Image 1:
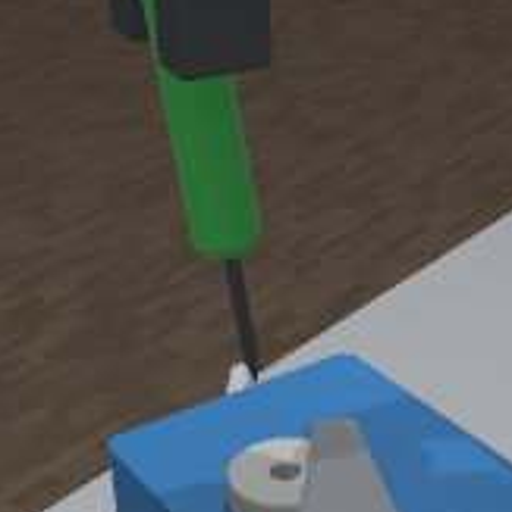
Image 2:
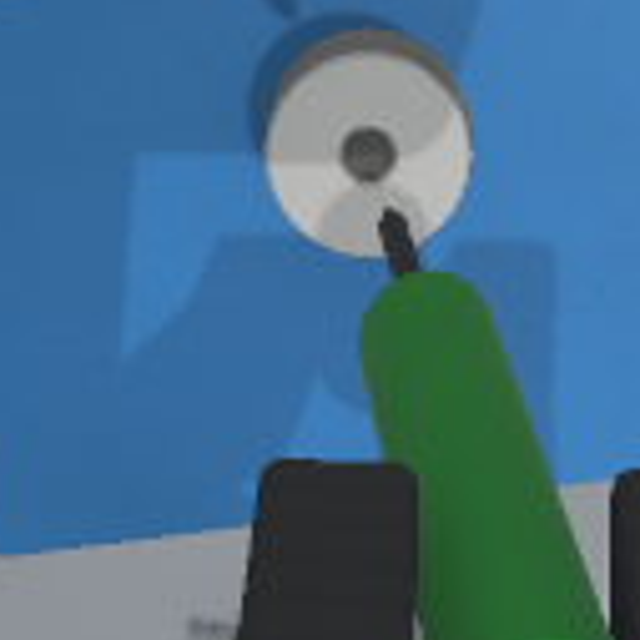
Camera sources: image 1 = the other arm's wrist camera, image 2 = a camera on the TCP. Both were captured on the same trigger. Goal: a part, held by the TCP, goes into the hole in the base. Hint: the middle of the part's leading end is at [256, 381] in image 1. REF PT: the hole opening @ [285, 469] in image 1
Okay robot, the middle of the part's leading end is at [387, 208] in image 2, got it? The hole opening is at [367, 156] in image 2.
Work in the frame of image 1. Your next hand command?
Tilt the part's back end 7° right and 6° toward the camera, pivoting on its tip. Shift the part 0.4 cm right. Then guide it straight in.
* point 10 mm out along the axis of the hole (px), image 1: [283, 413]
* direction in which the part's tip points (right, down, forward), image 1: [0.19, 0.91, 0.38]
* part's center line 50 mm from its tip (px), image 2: [499, 585]
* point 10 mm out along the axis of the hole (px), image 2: [362, 214]
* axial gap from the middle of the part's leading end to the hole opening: 1.5 cm
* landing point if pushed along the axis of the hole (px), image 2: [391, 121]
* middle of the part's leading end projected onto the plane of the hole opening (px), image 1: [261, 468]
